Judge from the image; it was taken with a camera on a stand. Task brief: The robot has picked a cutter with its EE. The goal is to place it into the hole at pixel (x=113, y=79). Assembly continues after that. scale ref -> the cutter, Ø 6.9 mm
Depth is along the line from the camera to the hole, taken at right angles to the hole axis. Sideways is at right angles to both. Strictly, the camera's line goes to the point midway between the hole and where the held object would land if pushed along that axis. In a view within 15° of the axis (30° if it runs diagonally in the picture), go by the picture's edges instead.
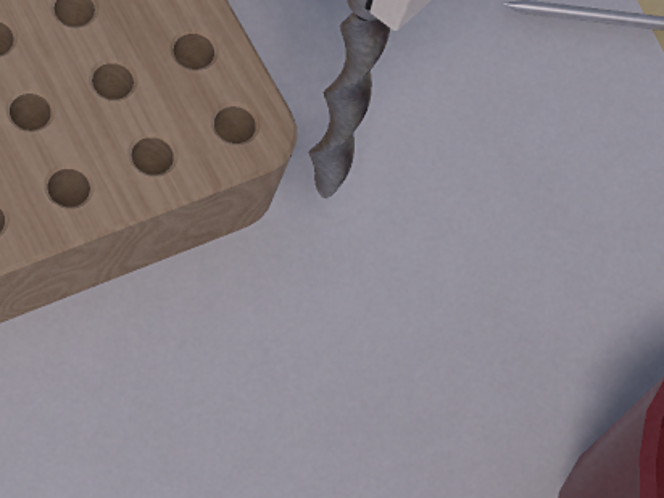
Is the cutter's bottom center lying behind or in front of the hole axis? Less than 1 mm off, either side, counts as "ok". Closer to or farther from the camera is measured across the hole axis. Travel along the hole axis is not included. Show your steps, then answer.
Bottom at (324, 179), hole at (113, 79)
Gap along the axis ≈ 23.9 mm
Pushed straight in, it lands at (295, 241)
Its miss has a component of 97.5 px toward the viewer
Scale that way ≈ 5.07 px/mm
Offset = 97.5 / 5.07 = 19.2 mm
Final answer: In front
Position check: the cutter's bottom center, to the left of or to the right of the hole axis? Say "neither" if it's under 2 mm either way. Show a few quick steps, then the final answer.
Bottom at (324, 179), hole at (113, 79)
Gap along the axis ≈ 23.9 mm
Pushed straight in, it lands at (295, 241)
Its miss has a component of 224.2 px to the right
Scale that way ≈ 5.81 px/mm
Offset = 224.2 / 5.81 = 38.6 mm
Final answer: Right
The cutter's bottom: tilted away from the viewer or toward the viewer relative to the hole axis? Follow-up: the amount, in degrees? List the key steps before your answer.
If it were straight, the cutter would be seen about 29° from end-on
It's seen about 31° from end-on
Its top leans 31 - 29 = 2° away from the viewer, so its bottom points toward the viewer
Final answer: Toward, 2 degrees
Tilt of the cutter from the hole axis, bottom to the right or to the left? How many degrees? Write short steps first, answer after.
Bottom at (324, 179)
30 mm back along its center line: (351, 77)
If it were straight, that would be at (367, 88)
The difference has a component of 18.5 px to the left
At about 7.01 px/mm, that's 18.5 / 7.01 = 2.6 mm
Its top leans asin(2.6 / 30) = 5° that way, so its bottom points to the right
Final answer: Right, 5 degrees
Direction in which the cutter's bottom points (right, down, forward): [0.06, 0.49, 0.87]
